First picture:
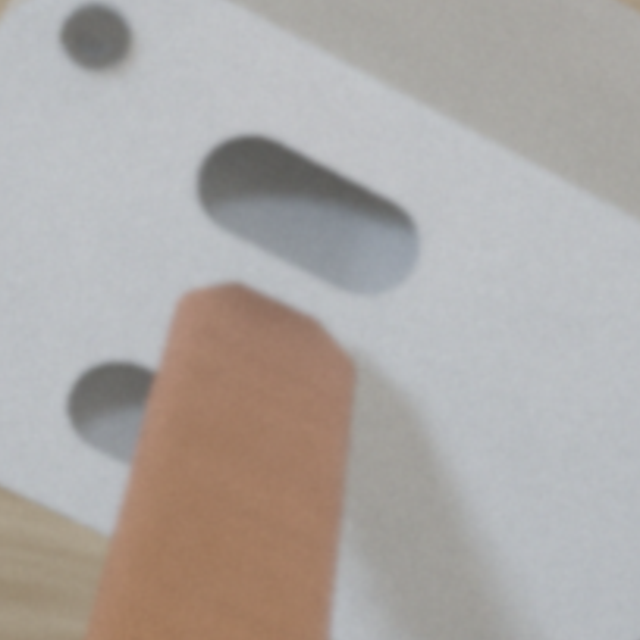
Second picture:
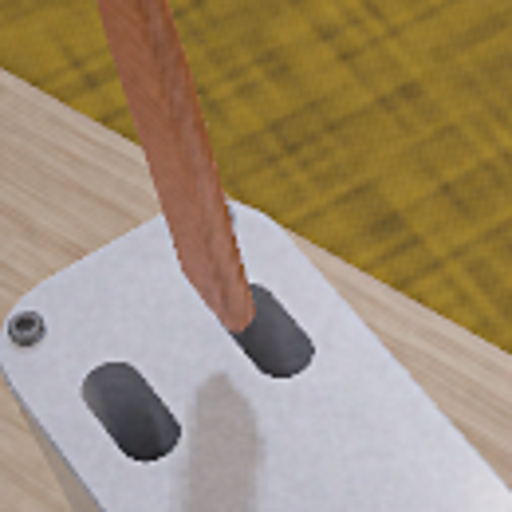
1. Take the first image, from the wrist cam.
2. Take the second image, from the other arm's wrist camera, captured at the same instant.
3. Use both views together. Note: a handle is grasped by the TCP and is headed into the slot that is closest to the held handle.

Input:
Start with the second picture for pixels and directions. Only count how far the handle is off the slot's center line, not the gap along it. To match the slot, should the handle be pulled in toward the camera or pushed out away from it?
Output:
Pushed out
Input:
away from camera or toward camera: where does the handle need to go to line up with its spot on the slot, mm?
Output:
away from camera, 1.4 mm
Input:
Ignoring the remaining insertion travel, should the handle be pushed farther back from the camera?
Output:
Yes.
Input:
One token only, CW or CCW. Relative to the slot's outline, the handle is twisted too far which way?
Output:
CCW
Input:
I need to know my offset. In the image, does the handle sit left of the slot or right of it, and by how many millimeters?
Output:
Left of it, 3.6 mm
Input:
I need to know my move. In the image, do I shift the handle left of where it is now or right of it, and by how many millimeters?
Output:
Right of it, 3.6 mm
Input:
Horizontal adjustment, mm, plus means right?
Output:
3.6 mm
